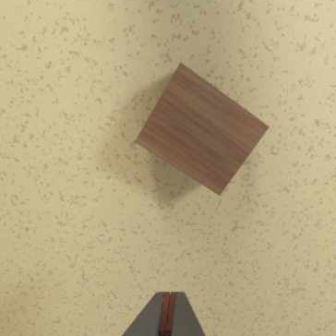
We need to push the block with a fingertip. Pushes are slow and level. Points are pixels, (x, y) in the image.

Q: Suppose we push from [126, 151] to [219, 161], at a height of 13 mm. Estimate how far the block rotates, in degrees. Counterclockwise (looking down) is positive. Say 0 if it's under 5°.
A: 20
